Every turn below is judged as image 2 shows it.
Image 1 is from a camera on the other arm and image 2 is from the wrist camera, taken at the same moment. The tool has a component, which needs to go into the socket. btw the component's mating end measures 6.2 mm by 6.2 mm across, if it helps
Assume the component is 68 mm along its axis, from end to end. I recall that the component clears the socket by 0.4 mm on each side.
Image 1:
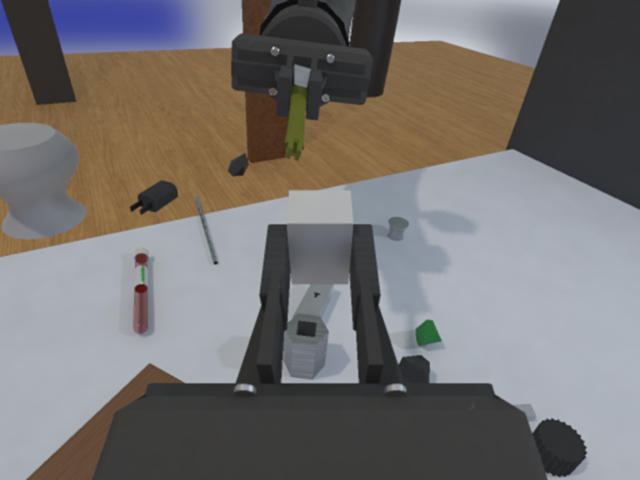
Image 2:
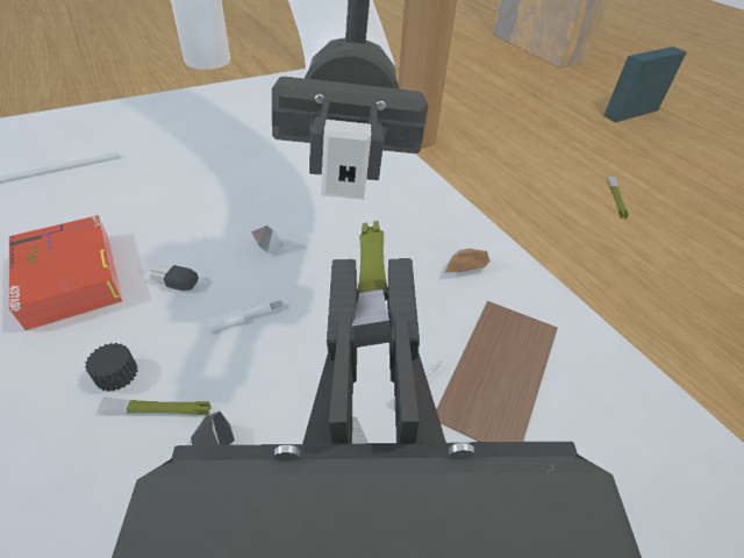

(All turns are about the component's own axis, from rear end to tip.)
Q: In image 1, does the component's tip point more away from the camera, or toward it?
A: Toward

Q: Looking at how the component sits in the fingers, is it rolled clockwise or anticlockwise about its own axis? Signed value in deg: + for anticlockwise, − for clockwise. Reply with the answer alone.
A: 10

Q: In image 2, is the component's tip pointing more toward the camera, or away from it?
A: Away
